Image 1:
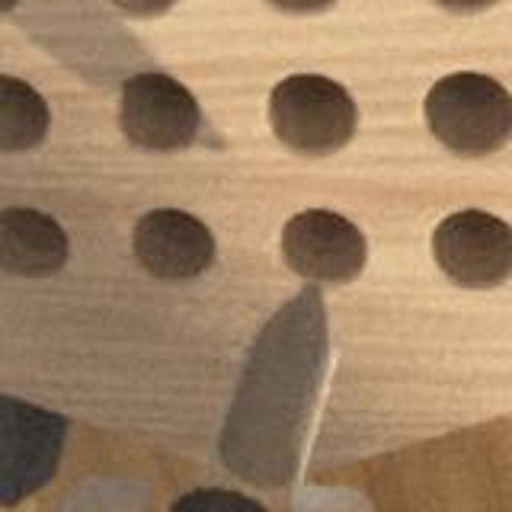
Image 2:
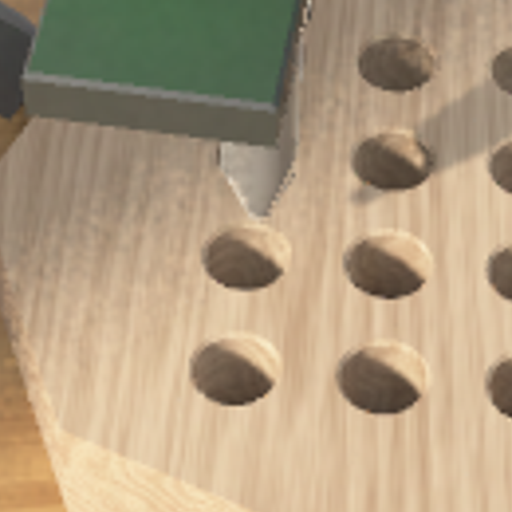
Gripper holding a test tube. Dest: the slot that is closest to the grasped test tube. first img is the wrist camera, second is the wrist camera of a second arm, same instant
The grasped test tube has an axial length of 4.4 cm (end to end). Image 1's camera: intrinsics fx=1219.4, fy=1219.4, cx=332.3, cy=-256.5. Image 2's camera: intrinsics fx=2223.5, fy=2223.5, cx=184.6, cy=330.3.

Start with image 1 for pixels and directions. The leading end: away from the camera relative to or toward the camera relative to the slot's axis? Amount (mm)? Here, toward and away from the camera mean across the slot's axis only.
2 mm toward
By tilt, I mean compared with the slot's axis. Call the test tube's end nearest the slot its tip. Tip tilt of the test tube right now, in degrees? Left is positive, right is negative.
-7°
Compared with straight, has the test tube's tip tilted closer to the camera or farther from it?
Closer to the camera.
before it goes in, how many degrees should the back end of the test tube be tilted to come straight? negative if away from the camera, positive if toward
+2°
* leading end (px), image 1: (314, 285)
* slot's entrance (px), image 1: (320, 248)
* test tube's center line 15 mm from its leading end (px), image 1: (281, 381)
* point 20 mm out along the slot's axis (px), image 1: (301, 368)
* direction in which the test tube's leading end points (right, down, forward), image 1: [0.22, -0.29, 0.93]
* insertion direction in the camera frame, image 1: [0.10, -0.28, 0.96]
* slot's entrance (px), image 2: (246, 255)
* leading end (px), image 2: (259, 216)
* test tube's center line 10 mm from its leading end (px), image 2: (260, 159)
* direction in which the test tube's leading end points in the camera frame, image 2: [0.02, 0.71, 0.70]
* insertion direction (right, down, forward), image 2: [0.02, 0.62, 0.79]
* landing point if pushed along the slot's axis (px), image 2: (259, 258)
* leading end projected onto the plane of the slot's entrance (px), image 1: (322, 236)
